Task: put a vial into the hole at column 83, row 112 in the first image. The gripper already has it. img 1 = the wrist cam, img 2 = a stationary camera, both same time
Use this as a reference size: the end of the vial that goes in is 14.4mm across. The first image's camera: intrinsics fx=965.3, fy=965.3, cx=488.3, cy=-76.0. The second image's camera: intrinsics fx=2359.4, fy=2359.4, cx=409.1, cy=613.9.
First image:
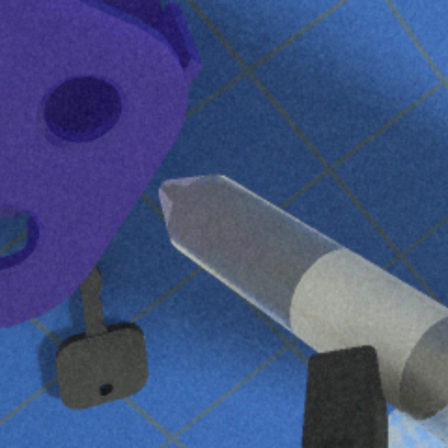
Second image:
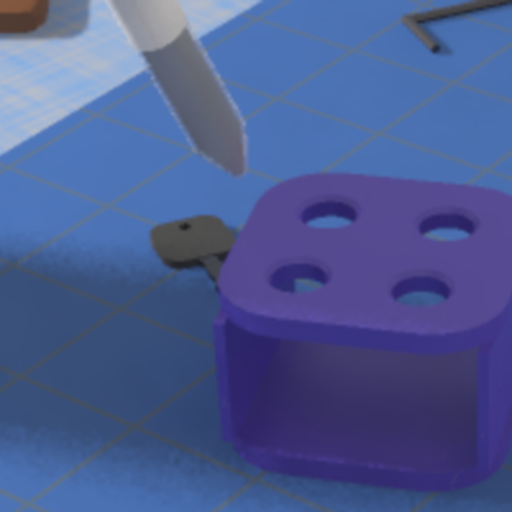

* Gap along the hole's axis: 30.9 mm
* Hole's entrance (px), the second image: (298, 274)
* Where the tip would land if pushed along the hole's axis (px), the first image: (149, 113)
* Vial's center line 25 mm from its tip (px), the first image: (243, 239)
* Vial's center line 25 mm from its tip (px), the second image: (198, 100)
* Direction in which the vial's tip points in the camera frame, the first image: [-0.74, -0.16, 0.66]
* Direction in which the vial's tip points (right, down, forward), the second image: [0.35, 0.56, 0.75]
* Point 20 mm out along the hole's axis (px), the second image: (294, 206)
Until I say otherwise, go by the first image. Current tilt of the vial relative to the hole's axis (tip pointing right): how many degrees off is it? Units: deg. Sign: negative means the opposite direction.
-23
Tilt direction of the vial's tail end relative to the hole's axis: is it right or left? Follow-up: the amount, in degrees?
Right, 23 degrees
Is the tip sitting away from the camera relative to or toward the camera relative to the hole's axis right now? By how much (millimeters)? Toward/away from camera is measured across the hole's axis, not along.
Away, 3.6 mm
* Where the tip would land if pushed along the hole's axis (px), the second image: (248, 279)
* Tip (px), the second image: (240, 173)
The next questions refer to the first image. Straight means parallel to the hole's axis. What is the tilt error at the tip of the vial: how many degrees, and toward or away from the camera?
3° away from the camera
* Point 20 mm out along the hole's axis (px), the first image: (88, 160)
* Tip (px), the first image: (167, 189)
